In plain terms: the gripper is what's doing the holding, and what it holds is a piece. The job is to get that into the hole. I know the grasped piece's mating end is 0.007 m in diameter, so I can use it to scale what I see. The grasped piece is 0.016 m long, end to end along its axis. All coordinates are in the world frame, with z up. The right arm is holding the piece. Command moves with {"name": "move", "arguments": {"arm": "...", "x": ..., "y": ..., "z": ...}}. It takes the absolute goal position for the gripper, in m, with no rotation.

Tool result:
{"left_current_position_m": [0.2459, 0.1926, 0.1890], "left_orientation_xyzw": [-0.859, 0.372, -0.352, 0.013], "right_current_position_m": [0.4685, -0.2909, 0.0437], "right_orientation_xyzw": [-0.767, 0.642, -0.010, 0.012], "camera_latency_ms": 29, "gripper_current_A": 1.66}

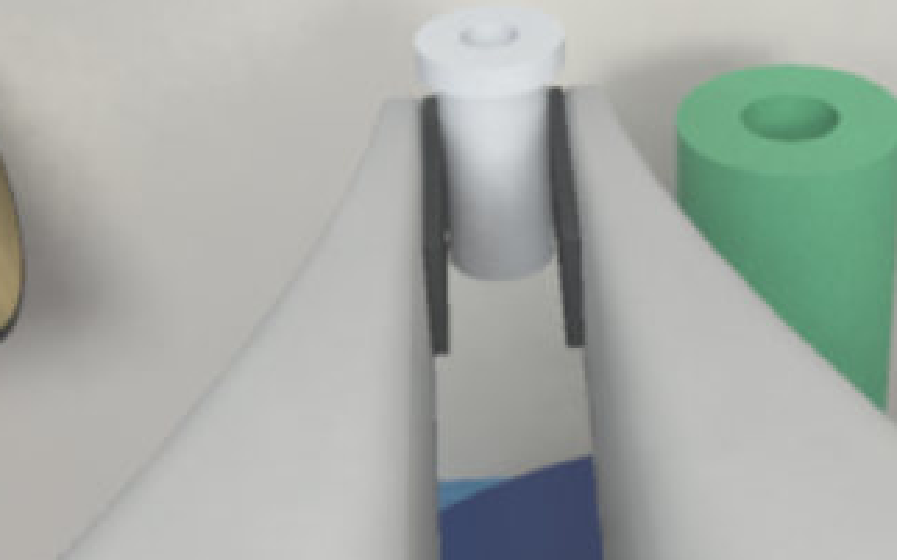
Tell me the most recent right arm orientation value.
[-0.767, 0.642, -0.010, 0.012]
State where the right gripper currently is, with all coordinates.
[0.4685, -0.2909, 0.0437]
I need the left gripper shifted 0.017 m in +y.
{"name": "move", "arguments": {"arm": "left", "x": 0.2459, "y": 0.2096, "z": 0.1890}}
